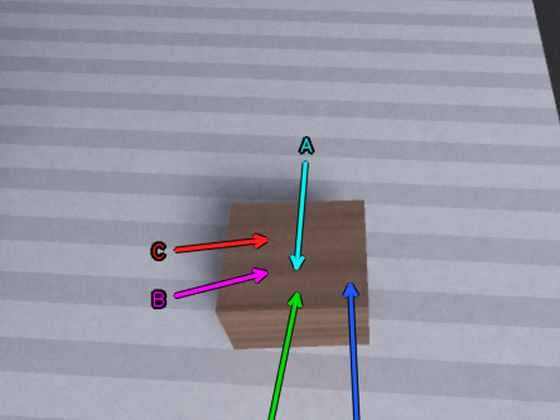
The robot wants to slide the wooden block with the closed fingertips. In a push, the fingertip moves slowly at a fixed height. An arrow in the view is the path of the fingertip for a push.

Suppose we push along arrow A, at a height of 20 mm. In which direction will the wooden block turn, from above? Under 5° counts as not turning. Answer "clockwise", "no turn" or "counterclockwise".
no turn
